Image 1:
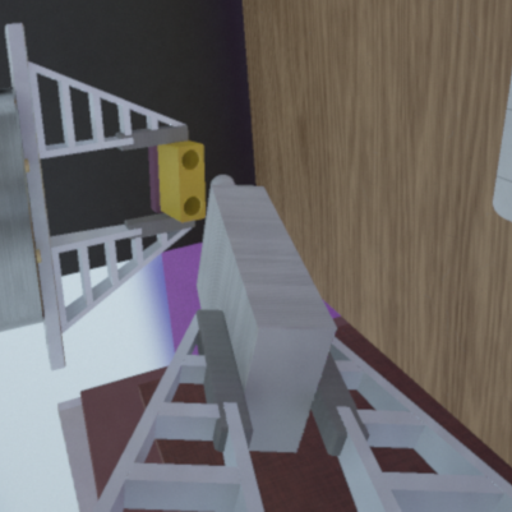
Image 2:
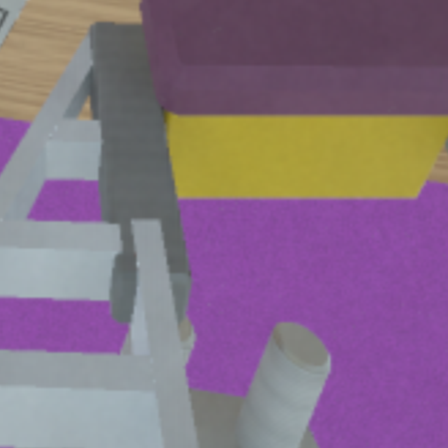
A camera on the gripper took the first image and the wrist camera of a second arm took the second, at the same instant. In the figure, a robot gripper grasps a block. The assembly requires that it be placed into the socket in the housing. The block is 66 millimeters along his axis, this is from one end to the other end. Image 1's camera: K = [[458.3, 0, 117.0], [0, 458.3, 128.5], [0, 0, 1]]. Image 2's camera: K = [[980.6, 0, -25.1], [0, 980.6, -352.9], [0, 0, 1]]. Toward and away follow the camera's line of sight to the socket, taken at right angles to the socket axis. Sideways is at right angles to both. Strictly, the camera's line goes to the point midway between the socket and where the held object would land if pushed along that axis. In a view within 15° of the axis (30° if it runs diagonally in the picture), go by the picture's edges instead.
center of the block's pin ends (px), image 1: [218, 208]
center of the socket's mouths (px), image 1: [192, 183]
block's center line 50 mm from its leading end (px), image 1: [258, 331]
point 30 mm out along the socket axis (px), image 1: [240, 202]
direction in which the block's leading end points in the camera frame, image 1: [0.01, -0.42, 0.91]
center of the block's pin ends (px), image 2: [236, 331]
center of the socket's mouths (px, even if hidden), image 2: [271, 147]
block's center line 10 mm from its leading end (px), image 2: [209, 399]
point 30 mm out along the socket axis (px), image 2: [227, 274]
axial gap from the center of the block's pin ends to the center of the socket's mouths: 28.0 mm
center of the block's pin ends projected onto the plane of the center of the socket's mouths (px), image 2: [280, 214]
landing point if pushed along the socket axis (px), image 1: [175, 189]
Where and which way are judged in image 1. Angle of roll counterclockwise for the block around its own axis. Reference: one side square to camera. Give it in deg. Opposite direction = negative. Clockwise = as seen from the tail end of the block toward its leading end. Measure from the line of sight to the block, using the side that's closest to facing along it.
-22
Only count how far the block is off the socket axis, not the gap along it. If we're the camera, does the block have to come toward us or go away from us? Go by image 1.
away from us
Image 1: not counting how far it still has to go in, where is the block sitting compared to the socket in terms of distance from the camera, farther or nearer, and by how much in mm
nearer, 6.1 mm
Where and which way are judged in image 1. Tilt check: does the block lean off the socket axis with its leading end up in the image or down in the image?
up
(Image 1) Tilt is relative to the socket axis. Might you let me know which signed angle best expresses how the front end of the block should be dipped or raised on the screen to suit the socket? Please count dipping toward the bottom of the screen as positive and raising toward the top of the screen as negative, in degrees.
+26°
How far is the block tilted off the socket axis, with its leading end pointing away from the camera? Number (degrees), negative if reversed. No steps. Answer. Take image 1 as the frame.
+14
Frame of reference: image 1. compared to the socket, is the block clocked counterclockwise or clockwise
clockwise
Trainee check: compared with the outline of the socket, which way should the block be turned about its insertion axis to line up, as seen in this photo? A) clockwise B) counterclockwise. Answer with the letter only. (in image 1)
B
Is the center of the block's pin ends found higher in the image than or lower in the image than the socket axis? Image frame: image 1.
lower
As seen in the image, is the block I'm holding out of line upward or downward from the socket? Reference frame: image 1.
downward
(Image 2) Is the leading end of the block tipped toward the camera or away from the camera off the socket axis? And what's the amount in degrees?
away, 29°
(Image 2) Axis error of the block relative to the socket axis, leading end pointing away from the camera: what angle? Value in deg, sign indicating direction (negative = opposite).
+29
